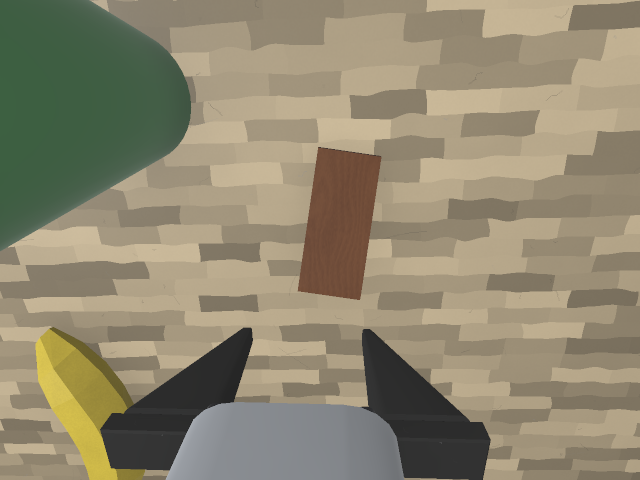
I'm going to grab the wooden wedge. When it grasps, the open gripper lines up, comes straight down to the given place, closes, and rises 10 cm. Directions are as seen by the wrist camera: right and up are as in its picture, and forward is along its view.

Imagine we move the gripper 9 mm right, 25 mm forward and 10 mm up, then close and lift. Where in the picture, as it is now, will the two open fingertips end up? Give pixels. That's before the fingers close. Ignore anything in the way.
[284, 297] and [376, 298]

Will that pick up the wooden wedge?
No

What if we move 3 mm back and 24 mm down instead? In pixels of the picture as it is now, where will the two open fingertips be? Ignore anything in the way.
[250, 403] and [363, 406]

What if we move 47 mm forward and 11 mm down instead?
[270, 331] and [351, 333]
